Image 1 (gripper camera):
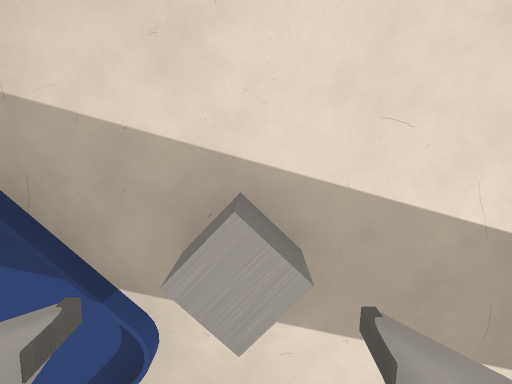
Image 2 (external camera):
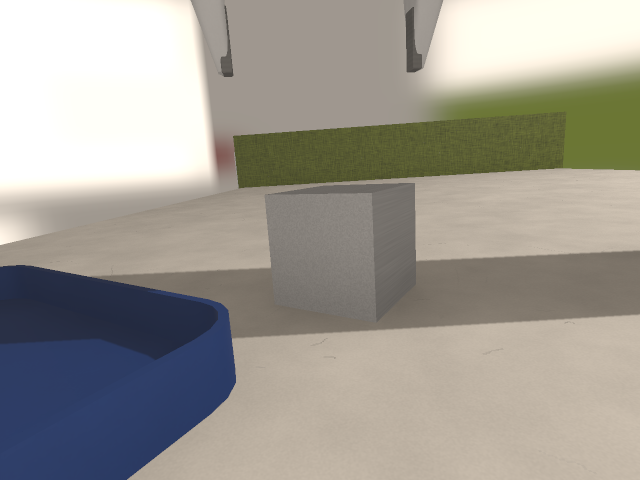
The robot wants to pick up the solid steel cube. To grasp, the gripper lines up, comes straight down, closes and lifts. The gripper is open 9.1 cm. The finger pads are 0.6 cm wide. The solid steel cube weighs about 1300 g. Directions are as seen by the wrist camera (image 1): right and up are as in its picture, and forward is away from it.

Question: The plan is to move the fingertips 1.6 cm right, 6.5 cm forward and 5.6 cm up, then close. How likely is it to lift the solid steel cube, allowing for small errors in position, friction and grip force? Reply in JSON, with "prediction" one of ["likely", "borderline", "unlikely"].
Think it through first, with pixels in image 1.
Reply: Open fingertips: [176, 157] and [353, 162]
Their height above the table: 3.8 cm
Way in: clear.
Between the pads: nothing. They close 2.1 cm to the side of it.
Answer: {"prediction": "unlikely"}

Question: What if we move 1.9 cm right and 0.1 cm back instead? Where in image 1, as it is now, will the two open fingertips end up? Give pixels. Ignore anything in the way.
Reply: [139, 310] and [419, 319]

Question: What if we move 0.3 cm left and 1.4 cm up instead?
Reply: [72, 267] and [350, 275]

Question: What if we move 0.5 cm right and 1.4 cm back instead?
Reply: [77, 326] and [393, 336]
